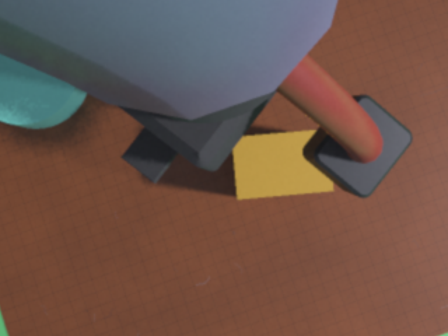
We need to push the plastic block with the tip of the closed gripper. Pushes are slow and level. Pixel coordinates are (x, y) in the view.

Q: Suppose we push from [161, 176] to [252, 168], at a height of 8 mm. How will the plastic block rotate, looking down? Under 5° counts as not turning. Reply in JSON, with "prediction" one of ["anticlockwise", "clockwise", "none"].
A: {"prediction": "none"}
